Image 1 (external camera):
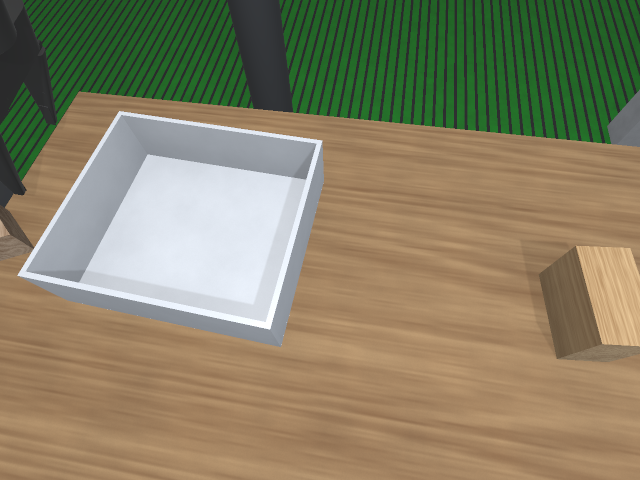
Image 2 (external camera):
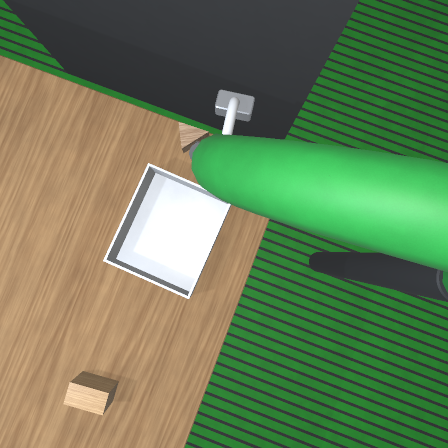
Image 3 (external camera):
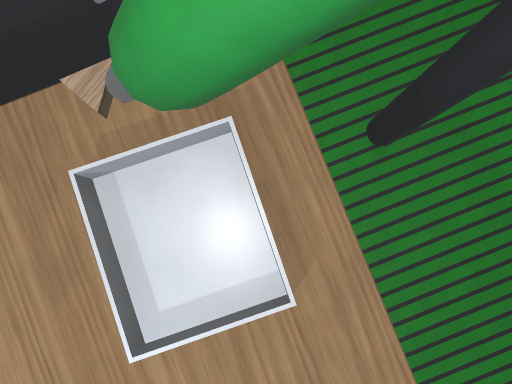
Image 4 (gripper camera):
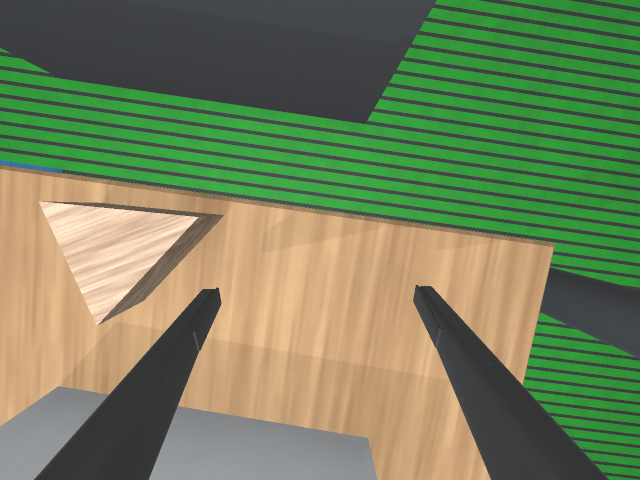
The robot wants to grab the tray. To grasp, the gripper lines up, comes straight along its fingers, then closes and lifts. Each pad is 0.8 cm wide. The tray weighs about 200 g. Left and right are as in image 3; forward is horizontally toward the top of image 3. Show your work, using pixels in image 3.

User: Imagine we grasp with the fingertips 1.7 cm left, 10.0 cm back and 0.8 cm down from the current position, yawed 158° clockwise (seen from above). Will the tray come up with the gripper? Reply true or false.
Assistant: Open fingertips: (126, 193) and (174, 134)
Their height above the table: 1.9 cm
Way in: clear.
The fingers overlap it by 3.8 cm from their tips.
Width at the pads: 4.5 cm
Once gripped, the pads press on it head-on.
Weight: about 200 g
Center of mass: (186, 236)
The pads can hold that.
Answer: true
